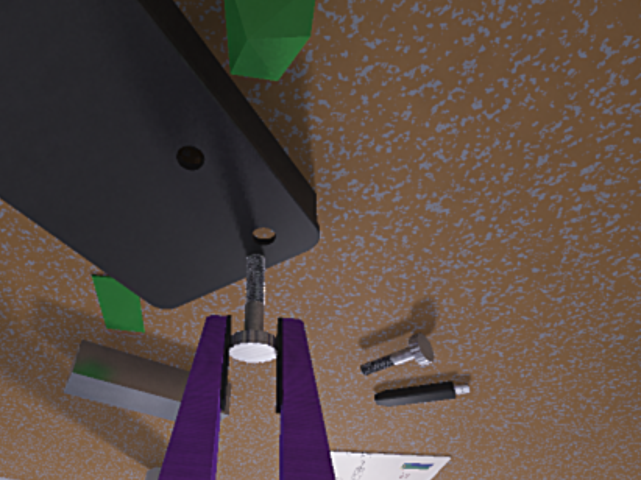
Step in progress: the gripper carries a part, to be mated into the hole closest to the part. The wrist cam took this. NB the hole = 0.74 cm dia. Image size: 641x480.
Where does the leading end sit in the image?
(256, 259)
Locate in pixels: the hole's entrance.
(263, 236)
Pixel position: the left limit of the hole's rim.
(251, 236)
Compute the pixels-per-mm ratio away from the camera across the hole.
2.4
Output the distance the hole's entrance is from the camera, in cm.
14.4 cm
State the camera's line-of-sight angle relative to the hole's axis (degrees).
45°
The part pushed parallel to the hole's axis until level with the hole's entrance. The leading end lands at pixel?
(256, 257)
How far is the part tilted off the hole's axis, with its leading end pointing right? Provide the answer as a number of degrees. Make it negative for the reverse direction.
-1
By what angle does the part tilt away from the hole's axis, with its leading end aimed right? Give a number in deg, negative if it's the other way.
-1
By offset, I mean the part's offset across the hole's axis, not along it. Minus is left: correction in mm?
2 mm
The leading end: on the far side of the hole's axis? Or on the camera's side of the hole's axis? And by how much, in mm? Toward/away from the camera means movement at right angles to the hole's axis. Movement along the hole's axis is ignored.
Far side, 10 mm
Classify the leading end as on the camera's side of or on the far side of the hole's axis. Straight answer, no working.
Far side
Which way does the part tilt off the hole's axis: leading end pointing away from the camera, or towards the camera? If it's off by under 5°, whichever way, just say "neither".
Towards
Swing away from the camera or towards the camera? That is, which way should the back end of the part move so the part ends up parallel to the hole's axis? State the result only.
Towards
